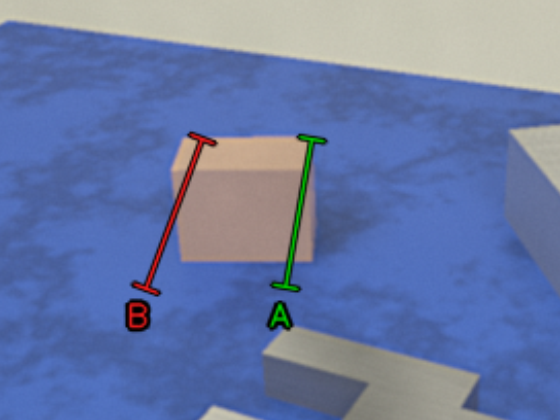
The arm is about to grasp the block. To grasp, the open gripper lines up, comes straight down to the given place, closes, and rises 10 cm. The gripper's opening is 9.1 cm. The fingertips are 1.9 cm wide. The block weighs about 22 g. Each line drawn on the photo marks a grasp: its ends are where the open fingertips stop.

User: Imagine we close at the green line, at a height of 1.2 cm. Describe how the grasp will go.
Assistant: It's held firmly, and lifts cleanly.
